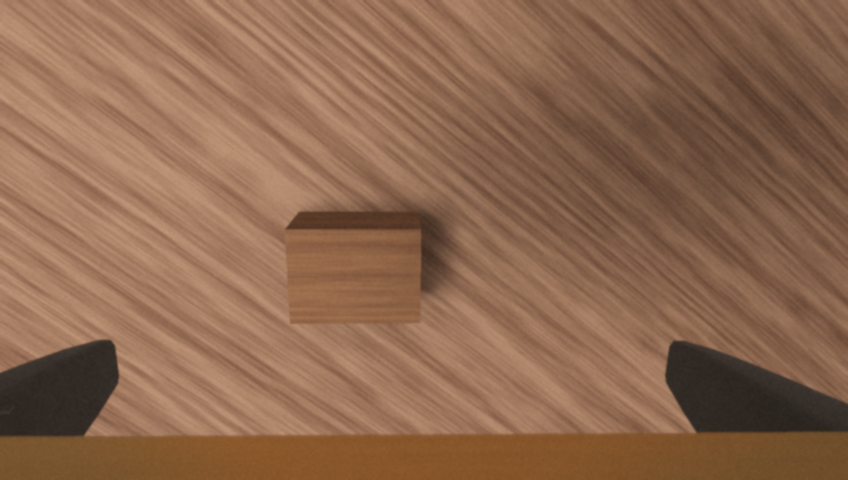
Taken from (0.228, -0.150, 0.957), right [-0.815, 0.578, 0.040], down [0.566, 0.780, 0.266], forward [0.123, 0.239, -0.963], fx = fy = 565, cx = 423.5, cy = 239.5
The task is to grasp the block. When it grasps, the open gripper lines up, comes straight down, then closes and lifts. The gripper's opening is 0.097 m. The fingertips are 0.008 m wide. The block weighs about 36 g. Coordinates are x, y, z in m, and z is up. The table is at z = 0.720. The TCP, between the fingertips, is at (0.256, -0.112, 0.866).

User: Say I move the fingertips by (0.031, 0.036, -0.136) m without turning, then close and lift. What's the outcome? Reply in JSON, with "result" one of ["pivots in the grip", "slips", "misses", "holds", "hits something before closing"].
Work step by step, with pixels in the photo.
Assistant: Open fingertips: (276, 312) and (502, 312)
Their height above the table: 0.011 m
Way in: clear.
The fingers overlap it by 0.021 m from their tips.
They meet a corner or a slope.
That's too steep for friction to hold.
Answer: {"result": "slips"}

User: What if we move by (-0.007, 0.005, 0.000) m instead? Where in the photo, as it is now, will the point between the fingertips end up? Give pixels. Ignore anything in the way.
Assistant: (450, 360)

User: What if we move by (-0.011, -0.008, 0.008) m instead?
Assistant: (427, 308)

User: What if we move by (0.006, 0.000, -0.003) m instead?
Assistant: (370, 370)

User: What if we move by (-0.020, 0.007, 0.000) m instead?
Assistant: (513, 328)
